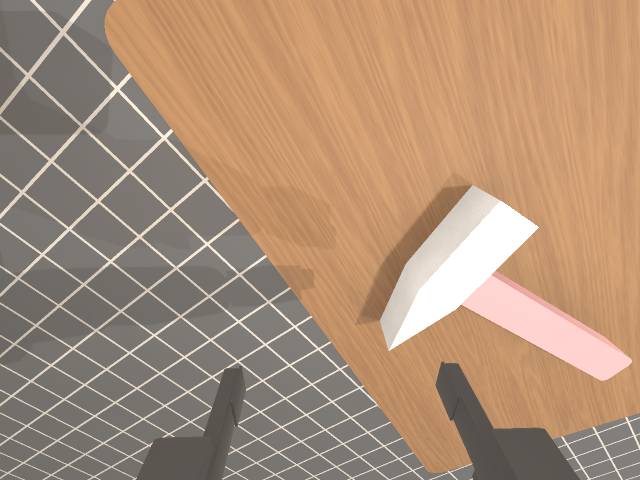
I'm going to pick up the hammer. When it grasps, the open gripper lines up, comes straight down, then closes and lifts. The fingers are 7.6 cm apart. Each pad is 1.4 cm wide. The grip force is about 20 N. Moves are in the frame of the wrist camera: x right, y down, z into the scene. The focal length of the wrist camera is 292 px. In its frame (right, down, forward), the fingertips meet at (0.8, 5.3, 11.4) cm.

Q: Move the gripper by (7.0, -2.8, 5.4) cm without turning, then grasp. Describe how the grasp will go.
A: It's held firmly, and lifts cleanly.

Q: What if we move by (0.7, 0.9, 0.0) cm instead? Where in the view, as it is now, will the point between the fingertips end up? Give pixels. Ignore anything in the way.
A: (359, 400)

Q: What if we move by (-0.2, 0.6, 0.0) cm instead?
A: (336, 391)

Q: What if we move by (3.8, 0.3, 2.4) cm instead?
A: (417, 358)
